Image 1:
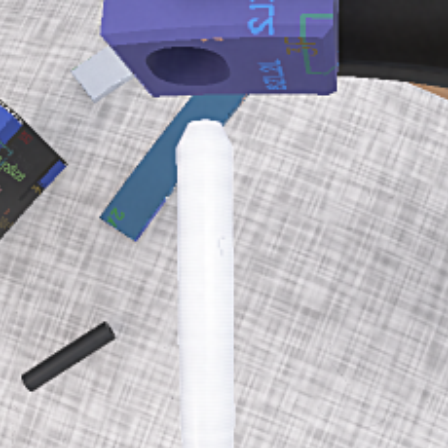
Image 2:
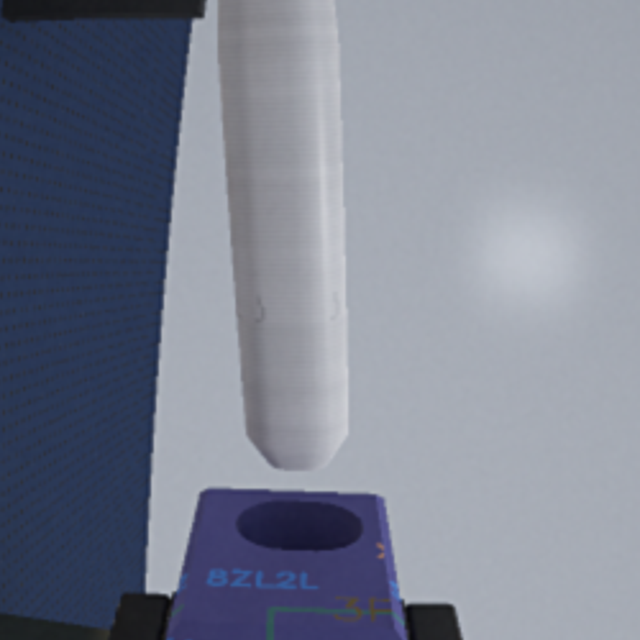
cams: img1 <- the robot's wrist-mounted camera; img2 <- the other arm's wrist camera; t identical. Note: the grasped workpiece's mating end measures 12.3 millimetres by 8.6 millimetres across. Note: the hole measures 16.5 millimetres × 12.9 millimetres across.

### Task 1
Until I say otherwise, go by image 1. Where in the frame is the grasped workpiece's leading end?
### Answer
(204, 126)

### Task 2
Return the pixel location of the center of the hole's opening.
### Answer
(188, 67)

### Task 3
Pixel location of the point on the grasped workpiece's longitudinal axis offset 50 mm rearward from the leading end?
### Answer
(207, 432)

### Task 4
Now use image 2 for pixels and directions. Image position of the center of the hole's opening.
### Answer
(299, 524)

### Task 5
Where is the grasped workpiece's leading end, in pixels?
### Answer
(298, 460)

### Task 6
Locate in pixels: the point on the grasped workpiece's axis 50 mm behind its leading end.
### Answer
(276, 27)

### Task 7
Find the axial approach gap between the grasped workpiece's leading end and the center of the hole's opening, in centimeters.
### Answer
1.1 cm

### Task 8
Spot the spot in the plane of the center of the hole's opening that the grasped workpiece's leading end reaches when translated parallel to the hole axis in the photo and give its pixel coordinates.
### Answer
(295, 536)

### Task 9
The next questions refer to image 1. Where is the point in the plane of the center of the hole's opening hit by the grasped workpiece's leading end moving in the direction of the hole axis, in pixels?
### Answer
(208, 67)

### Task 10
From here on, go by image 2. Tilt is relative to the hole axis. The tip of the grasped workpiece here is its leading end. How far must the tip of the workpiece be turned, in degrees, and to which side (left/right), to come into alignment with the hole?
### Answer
5 degrees, left

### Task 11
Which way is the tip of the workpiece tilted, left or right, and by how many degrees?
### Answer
Right, 5 degrees

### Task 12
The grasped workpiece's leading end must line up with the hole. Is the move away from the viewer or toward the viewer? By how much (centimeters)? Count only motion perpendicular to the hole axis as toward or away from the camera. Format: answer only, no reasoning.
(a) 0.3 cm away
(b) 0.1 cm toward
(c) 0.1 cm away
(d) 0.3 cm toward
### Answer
a

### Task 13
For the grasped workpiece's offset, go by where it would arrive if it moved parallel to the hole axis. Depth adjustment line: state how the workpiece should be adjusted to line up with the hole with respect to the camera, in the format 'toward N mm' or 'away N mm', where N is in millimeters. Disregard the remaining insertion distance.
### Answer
away 3 mm

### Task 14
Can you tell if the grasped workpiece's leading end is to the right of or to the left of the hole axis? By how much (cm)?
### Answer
0.0 cm

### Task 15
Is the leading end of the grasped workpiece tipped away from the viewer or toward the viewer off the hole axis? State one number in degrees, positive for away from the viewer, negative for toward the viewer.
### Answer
+3

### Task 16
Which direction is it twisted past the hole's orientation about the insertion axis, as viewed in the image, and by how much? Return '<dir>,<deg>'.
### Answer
clockwise,11

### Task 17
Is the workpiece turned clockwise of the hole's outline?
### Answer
Yes.

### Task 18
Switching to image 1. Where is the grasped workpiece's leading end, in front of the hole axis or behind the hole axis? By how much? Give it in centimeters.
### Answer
0.0 cm

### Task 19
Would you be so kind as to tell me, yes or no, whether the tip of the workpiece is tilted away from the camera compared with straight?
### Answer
No

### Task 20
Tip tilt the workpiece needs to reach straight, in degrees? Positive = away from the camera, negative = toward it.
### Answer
+4°
